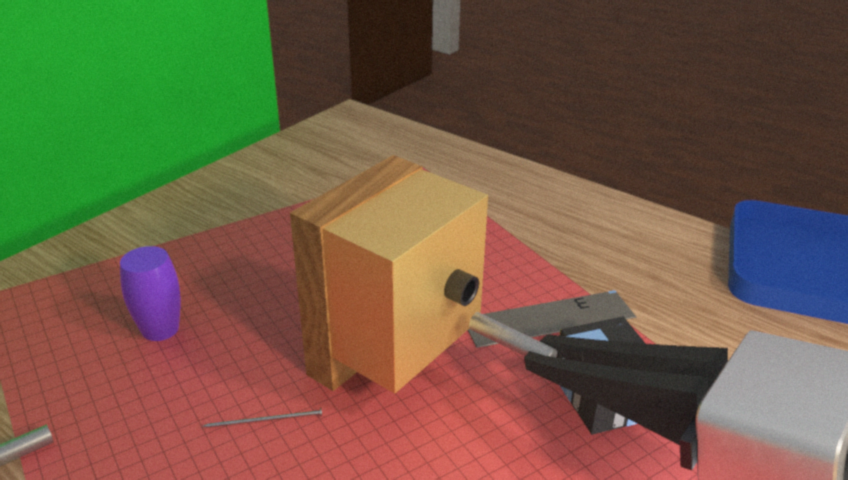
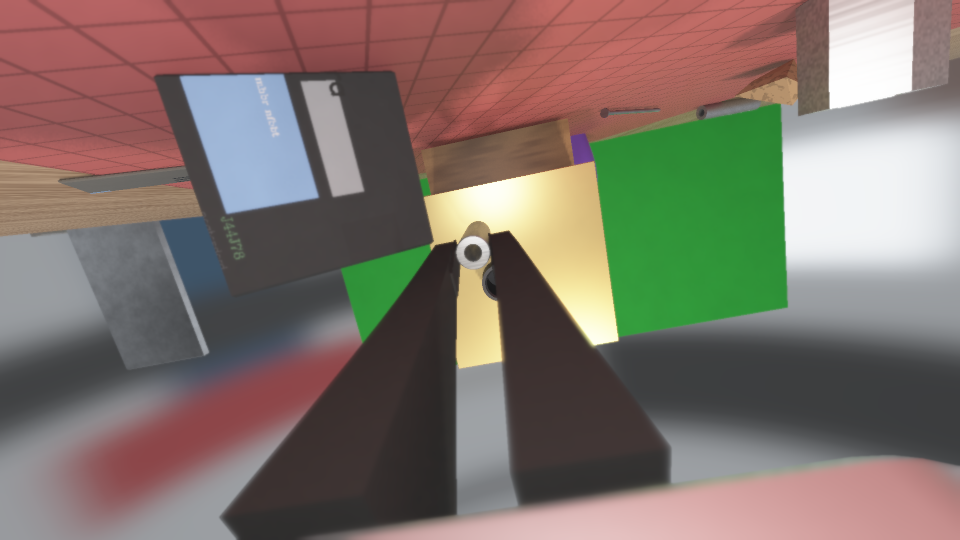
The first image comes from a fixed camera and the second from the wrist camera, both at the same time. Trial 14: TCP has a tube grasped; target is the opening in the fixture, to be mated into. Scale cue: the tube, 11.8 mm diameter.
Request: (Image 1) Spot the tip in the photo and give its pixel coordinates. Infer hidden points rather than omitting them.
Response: x=474, y=320
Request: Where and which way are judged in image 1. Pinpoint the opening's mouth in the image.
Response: x=470, y=291
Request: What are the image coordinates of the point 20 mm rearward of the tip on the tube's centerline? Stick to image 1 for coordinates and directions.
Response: x=501, y=333
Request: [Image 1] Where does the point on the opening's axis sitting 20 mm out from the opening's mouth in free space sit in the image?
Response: x=498, y=304
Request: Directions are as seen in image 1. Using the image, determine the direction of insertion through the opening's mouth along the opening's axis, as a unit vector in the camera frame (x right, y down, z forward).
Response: [-0.79, -0.35, 0.51]
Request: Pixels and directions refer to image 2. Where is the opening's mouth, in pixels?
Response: x=501, y=283
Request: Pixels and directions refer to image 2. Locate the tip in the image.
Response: x=478, y=233
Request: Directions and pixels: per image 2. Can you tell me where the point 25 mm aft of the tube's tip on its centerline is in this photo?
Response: x=476, y=240
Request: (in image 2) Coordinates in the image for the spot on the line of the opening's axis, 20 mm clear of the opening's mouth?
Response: x=502, y=294
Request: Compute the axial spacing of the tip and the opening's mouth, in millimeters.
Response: 0
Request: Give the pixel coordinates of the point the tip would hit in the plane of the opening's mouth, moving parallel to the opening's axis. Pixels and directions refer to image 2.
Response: x=478, y=233
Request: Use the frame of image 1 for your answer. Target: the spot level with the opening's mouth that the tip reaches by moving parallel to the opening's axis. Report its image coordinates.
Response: x=474, y=320
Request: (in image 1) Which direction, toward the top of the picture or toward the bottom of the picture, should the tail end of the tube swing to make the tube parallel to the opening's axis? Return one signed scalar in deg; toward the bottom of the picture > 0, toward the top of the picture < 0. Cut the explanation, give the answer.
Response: 0
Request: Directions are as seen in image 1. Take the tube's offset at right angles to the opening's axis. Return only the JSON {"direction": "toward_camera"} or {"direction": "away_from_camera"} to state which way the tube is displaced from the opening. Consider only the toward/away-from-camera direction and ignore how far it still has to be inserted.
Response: {"direction": "away_from_camera"}
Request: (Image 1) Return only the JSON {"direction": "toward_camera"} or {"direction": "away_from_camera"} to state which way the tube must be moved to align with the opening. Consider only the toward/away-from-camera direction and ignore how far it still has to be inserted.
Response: {"direction": "toward_camera"}
